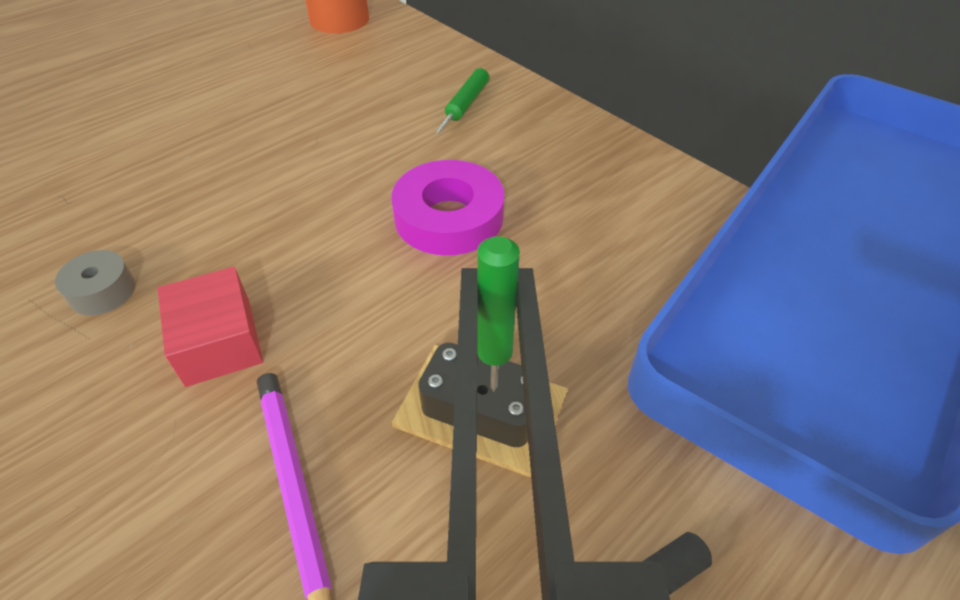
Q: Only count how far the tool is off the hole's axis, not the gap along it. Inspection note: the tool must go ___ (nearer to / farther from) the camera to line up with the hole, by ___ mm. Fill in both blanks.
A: Farther from, 6.7 mm

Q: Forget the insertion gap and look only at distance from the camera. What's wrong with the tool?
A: Too close to the camera.

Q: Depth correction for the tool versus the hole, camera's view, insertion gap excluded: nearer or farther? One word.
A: farther

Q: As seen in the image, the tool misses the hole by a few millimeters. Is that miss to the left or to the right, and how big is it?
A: To the right, 3.6 mm

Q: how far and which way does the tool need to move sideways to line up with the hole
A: 3.6 mm left

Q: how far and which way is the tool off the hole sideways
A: 3.6 mm right
